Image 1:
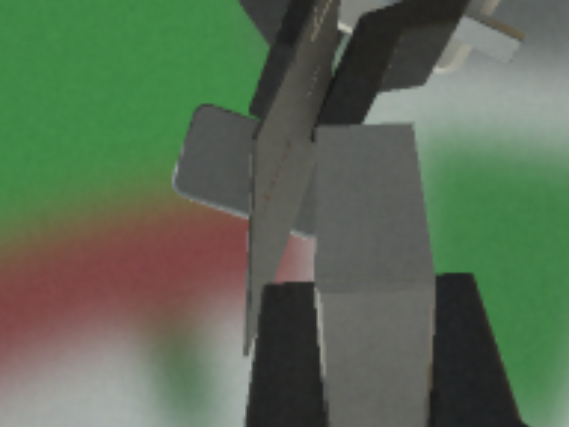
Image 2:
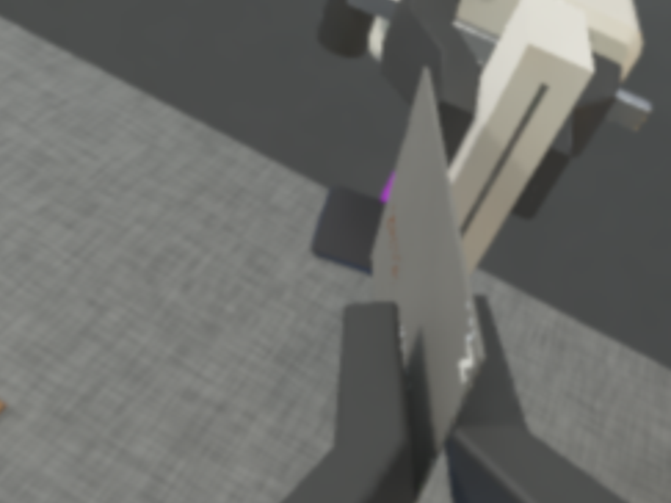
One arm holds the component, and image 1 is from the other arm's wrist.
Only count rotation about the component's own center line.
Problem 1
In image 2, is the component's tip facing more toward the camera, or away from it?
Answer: Away
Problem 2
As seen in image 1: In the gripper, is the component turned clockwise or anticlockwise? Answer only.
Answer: Anticlockwise
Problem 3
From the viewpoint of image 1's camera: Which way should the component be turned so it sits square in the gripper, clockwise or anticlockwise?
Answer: Clockwise
